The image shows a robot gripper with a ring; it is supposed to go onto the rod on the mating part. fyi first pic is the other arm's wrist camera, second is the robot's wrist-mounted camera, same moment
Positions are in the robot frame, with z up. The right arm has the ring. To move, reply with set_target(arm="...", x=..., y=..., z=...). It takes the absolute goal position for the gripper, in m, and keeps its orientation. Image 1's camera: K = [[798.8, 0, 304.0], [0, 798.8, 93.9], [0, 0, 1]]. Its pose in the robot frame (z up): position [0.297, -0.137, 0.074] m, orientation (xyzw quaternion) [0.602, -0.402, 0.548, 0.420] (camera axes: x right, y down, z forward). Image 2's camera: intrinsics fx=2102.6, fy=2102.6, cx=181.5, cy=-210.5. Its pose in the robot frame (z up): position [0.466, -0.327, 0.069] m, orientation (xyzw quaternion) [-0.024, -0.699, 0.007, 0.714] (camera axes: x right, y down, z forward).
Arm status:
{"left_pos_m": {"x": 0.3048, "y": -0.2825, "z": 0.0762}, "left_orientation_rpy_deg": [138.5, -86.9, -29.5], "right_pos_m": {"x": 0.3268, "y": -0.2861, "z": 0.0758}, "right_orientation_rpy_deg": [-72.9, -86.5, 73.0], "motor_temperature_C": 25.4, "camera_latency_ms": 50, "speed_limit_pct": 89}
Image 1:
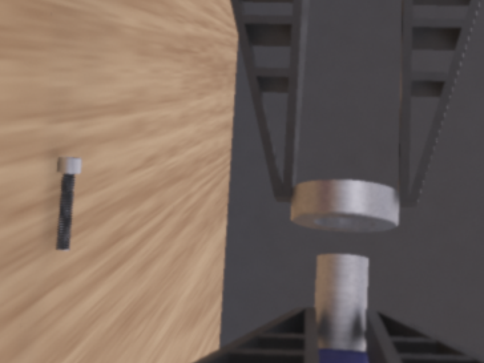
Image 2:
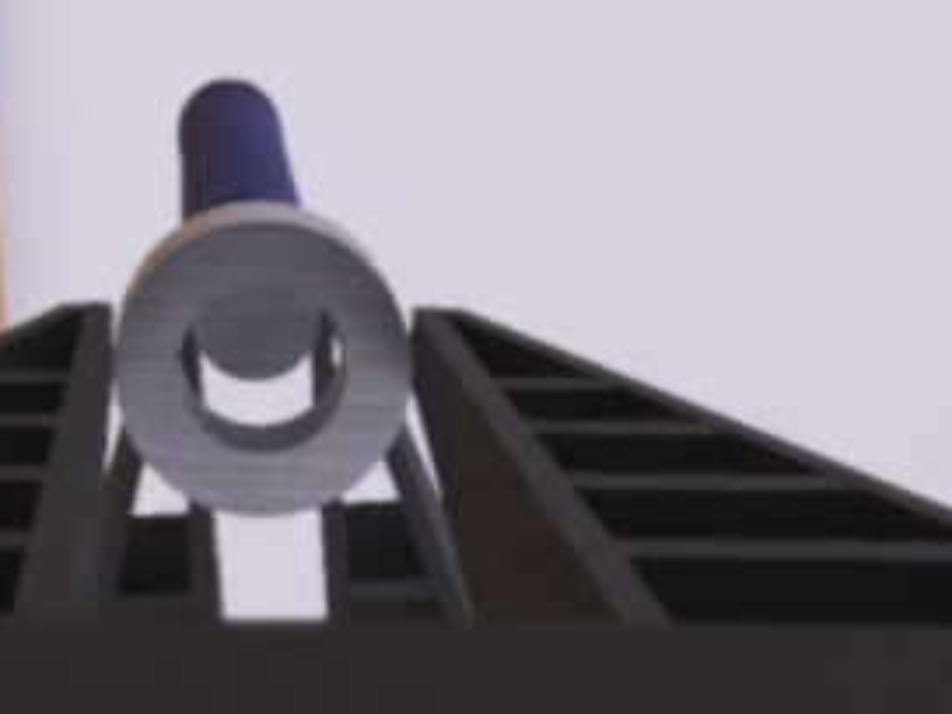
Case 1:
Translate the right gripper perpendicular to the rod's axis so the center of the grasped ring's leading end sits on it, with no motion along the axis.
set_target(arm="right", x=0.3268, y=-0.2861, z=0.0758)
